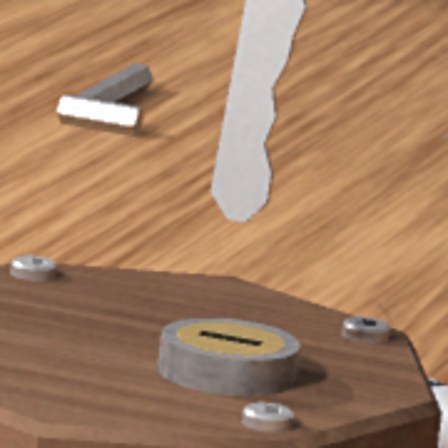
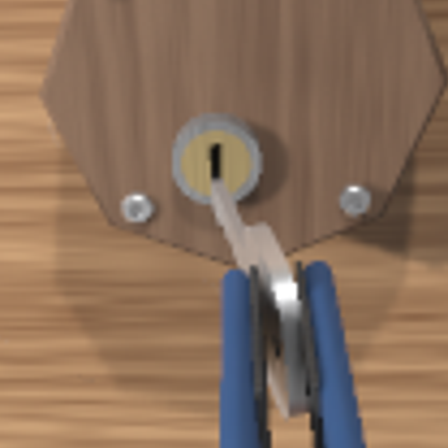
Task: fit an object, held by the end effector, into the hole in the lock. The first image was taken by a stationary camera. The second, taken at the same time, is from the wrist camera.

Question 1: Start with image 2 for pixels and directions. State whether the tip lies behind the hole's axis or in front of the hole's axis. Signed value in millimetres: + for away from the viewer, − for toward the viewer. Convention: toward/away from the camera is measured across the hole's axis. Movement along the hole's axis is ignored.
-0.9
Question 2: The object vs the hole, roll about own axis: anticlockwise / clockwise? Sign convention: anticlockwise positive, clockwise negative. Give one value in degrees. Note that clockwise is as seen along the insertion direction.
4
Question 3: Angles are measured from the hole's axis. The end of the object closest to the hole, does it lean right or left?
It leans left.
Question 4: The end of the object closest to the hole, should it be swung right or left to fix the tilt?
It should be swung right.
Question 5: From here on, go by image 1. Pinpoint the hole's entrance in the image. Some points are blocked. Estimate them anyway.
x=230, y=338
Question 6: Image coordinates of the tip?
x=237, y=220
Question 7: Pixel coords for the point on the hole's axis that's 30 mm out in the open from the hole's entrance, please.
x=258, y=108
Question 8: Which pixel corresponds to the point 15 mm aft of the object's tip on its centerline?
x=259, y=101
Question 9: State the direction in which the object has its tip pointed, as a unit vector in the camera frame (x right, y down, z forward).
[-0.16, 0.97, 0.19]
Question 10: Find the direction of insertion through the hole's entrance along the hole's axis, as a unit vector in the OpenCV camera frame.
[-0.06, 0.93, 0.36]
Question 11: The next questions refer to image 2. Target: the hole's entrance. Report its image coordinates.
x=216, y=164
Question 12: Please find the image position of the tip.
x=215, y=192
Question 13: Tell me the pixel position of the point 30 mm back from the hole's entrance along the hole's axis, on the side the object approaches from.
x=215, y=232
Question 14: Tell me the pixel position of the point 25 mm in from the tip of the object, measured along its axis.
x=244, y=254
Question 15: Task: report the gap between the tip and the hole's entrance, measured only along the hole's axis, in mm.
15.4
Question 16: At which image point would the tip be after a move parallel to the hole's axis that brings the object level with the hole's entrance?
x=216, y=159
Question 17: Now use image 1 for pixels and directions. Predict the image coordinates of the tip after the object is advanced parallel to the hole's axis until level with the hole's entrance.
x=223, y=337
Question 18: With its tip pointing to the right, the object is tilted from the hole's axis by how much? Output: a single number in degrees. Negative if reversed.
-4
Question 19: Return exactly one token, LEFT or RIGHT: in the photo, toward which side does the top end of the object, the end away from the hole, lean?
RIGHT
